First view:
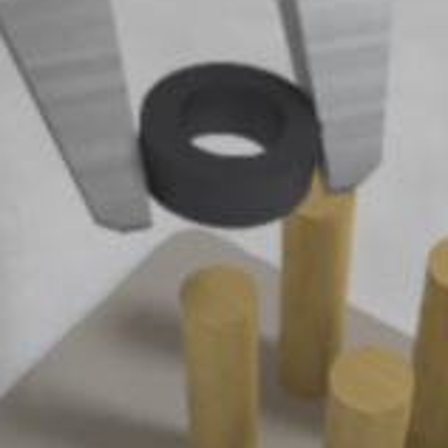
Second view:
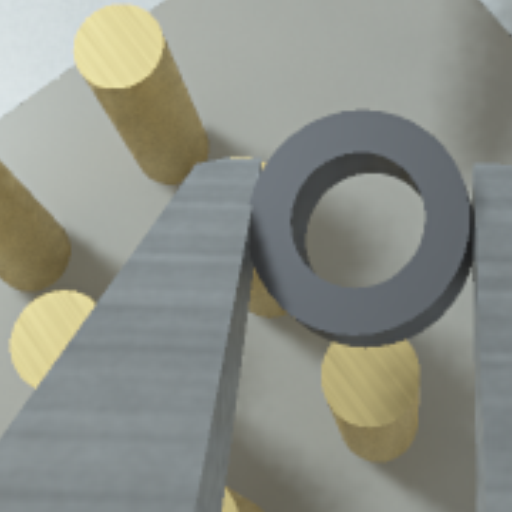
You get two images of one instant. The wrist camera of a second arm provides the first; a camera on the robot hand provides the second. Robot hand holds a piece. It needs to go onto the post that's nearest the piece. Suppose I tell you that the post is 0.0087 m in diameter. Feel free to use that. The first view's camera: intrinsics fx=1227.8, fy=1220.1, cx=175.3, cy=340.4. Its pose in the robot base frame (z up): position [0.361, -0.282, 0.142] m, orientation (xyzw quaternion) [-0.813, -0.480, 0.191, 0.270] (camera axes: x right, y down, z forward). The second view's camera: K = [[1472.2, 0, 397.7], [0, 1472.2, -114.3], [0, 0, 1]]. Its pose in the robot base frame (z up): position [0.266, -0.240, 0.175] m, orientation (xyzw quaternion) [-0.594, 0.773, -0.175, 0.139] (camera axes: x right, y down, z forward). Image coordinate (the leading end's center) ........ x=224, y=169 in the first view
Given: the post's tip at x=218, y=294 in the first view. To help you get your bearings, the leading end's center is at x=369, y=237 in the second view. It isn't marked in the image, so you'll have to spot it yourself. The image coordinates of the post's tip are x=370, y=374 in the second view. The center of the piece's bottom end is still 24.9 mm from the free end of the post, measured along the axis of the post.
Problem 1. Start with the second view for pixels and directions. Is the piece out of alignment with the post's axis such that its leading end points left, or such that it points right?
Right

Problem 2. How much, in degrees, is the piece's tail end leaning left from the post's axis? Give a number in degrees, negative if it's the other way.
+7

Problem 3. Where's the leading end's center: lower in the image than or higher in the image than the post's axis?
Higher

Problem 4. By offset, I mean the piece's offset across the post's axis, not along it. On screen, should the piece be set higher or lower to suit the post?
lower
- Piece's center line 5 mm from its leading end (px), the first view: x=230, y=126
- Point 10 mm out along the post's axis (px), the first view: x=216, y=231
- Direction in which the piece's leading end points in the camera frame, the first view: [-0.07, 0.64, 0.76]
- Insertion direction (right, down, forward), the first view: [0.05, 0.62, 0.78]
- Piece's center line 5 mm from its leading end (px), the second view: x=359, y=221
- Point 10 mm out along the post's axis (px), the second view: x=367, y=358
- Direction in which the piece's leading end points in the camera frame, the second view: [0.13, 0.43, 0.89]
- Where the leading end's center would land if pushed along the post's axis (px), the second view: x=376, y=298
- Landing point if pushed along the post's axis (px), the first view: x=229, y=340

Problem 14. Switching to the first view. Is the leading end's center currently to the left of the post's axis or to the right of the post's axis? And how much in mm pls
Right, 1 mm

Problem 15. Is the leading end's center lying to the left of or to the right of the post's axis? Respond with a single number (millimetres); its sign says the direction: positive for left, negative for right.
-1
